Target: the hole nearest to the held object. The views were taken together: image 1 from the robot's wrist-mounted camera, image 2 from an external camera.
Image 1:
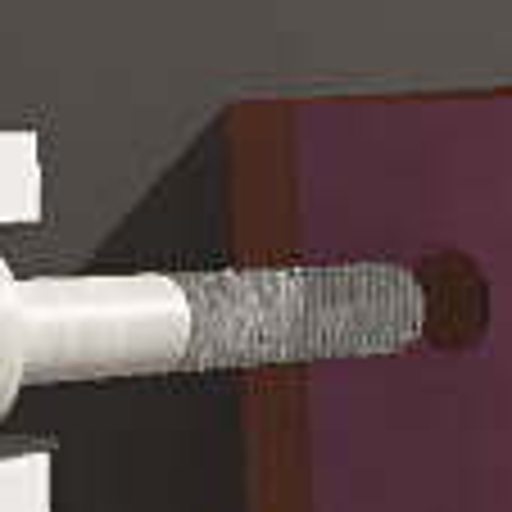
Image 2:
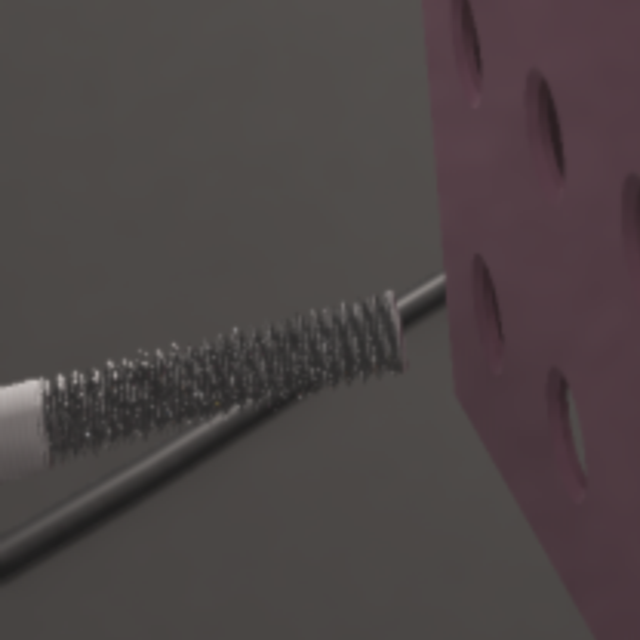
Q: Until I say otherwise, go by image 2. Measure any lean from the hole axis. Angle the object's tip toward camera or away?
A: away
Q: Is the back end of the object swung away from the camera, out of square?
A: Yes
